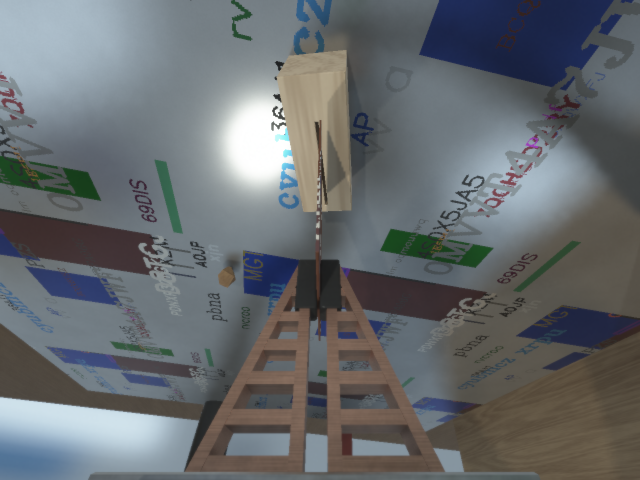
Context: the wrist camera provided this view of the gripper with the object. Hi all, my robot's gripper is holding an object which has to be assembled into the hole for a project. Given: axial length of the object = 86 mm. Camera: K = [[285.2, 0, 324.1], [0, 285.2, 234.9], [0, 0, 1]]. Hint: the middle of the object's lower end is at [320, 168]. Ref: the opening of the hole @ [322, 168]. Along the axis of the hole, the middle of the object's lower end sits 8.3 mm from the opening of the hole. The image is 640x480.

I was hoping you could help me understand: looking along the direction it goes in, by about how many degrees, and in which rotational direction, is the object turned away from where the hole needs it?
6° clockwise
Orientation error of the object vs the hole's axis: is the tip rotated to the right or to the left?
Left
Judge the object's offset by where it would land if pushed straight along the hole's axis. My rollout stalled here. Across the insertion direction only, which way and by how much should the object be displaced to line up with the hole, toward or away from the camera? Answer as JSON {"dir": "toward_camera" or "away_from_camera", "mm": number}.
{"dir": "away_from_camera", "mm": 4.9}
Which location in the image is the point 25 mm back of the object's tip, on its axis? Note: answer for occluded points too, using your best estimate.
[320, 196]
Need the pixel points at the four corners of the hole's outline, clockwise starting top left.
[314, 123], [318, 123], [327, 204], [325, 204]
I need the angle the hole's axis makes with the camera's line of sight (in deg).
32
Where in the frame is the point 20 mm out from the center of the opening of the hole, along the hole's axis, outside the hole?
[319, 188]
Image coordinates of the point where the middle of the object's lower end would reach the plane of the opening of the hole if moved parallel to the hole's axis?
[321, 160]
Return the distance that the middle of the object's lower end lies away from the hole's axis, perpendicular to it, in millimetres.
5.0
